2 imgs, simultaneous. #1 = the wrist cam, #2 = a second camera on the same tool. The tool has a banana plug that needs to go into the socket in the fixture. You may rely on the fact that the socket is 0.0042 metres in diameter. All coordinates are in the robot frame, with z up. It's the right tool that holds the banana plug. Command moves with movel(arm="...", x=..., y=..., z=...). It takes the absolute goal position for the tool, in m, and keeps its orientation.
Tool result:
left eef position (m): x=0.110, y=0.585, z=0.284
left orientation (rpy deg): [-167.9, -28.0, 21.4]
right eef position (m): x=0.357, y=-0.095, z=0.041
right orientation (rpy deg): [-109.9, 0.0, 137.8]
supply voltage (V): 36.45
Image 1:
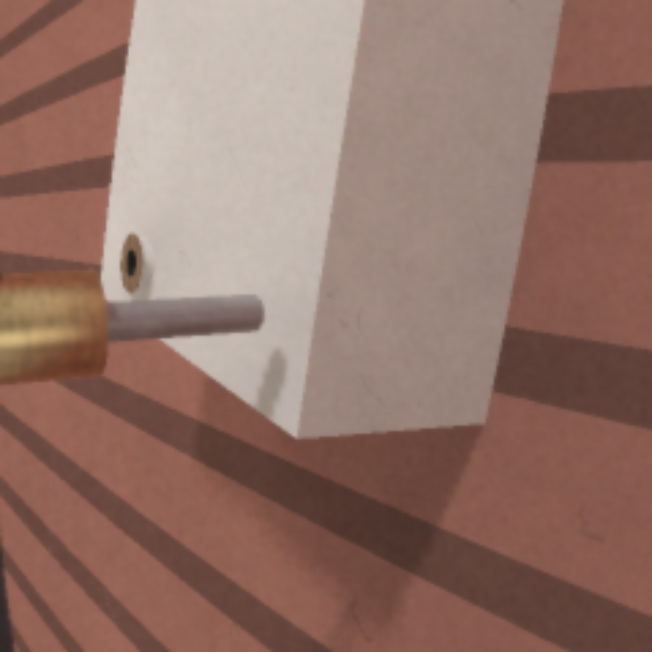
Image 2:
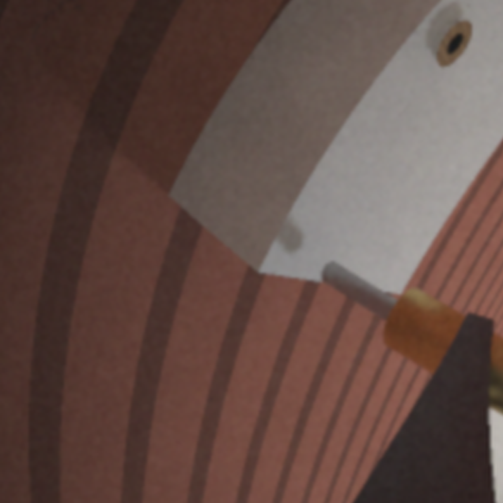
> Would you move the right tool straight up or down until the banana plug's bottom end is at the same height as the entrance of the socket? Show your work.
Now at x=0.357, y=-0.095, z=0.041
Move by x=0.000, y=0.000, z=-0.002
x: 0.357 + 0.000 = 0.357
y: -0.095 + 0.000 = -0.095
z: 0.041 - 0.002 = 0.039
Answer: movel(arm="right", x=0.357, y=-0.095, z=0.039)
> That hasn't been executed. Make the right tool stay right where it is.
movel(arm="right", x=0.357, y=-0.095, z=0.041)
